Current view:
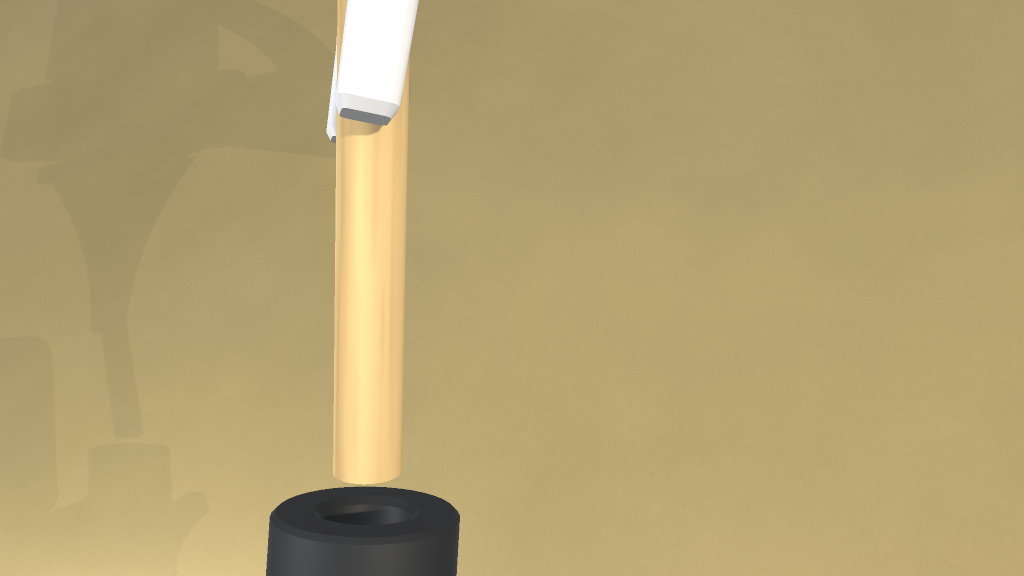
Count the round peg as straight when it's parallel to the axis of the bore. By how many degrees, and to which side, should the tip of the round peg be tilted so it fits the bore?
2.5° to the left
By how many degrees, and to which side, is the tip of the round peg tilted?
2.5° to the right
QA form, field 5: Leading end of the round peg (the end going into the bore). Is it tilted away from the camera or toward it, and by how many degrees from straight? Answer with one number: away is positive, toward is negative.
7.0°
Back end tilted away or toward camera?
toward
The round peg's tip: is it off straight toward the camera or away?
Away, by 7.0°.
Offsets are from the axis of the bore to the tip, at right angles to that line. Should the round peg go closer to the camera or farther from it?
Closer
